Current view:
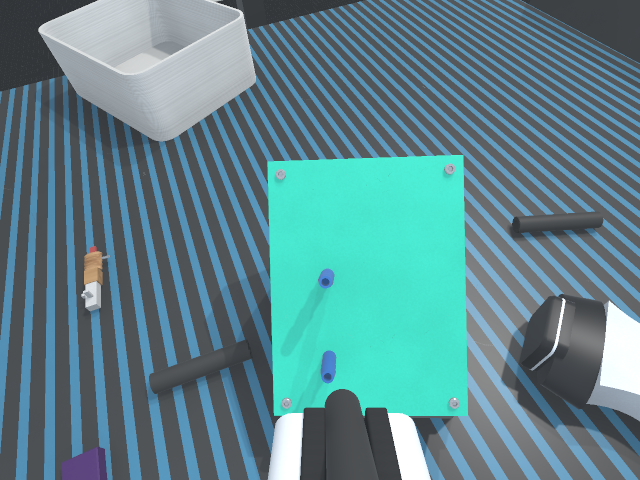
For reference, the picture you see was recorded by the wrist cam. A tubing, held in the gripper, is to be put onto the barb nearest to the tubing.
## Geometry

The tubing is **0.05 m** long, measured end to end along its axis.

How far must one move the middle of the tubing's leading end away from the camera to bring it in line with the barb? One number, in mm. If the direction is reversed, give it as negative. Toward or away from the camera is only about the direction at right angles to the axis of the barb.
-0.7

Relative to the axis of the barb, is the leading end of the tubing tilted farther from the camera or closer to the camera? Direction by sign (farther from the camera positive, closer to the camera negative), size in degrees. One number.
+1

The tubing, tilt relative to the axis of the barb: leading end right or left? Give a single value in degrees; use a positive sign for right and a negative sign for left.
-3

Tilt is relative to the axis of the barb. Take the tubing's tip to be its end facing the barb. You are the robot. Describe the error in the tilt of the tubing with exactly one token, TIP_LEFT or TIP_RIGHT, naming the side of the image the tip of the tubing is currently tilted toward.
TIP_LEFT

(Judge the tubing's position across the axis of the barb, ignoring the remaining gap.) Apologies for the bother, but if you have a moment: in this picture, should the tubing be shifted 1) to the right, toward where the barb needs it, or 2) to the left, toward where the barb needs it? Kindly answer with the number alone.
2

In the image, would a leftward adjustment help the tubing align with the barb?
Yes

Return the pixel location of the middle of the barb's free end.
(327, 377)

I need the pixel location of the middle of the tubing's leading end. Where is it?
(342, 406)

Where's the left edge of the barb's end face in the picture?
(321, 376)

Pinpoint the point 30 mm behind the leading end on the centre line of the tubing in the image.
(350, 466)

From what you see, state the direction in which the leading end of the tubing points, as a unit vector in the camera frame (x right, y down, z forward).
[0.00, 0.01, 1.00]

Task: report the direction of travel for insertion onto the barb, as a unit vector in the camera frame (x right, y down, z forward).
[0.05, -0.02, 1.00]

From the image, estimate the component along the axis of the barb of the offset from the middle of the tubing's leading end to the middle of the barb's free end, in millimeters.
20.3 mm

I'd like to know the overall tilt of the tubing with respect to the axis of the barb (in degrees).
3°
